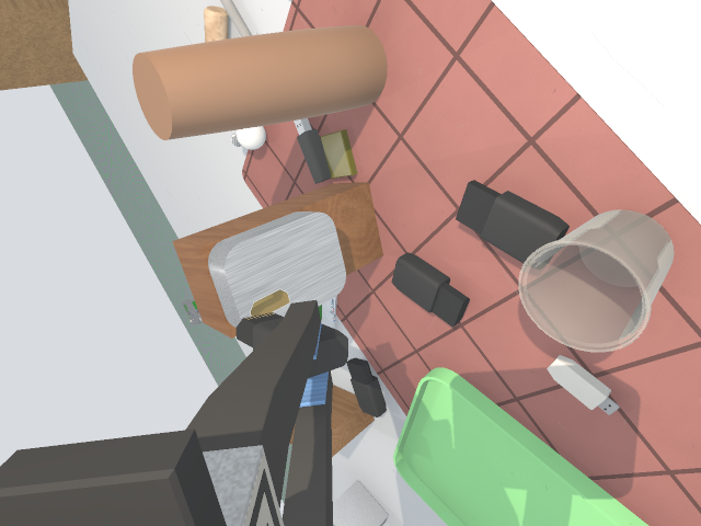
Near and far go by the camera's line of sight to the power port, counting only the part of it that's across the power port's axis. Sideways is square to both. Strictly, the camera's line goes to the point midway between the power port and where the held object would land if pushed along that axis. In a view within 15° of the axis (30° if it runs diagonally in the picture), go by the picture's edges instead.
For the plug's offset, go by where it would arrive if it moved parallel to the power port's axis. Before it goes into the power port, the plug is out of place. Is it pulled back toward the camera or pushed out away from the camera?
Pulled back

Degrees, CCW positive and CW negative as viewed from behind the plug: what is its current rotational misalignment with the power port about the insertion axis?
-17°

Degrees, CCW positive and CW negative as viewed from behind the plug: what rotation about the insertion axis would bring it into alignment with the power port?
17°

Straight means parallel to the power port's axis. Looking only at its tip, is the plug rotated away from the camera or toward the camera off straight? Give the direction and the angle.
Toward the camera, 2°

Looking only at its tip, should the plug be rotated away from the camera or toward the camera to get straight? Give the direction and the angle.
Away from the camera, 2°

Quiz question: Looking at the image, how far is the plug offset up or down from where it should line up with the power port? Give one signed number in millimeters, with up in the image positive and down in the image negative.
-11.4 mm

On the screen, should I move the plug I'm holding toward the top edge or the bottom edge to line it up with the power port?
top
